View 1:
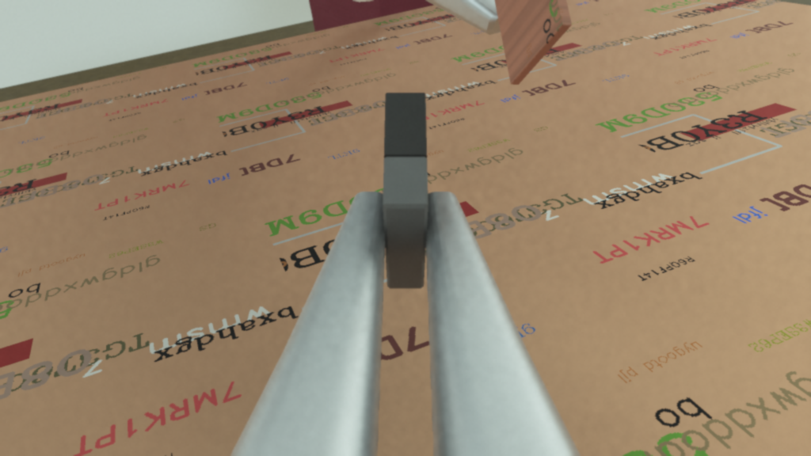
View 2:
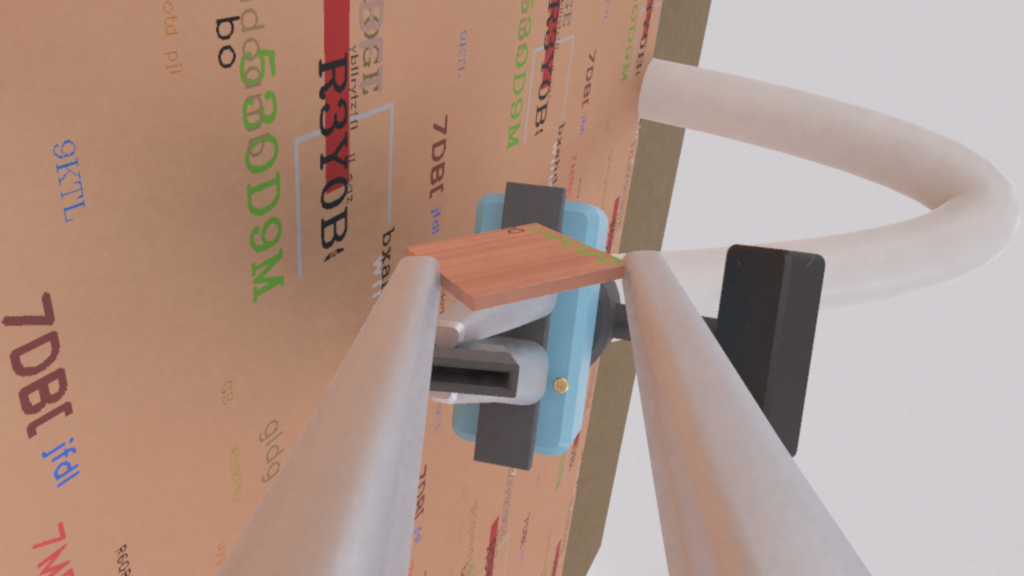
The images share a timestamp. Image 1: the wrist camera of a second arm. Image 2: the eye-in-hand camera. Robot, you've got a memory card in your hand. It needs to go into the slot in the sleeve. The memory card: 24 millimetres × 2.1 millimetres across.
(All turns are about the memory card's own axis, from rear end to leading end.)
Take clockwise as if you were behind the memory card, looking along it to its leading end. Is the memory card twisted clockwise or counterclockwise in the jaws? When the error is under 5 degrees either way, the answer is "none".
none

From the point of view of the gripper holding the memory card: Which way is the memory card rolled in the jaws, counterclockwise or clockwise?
Counterclockwise
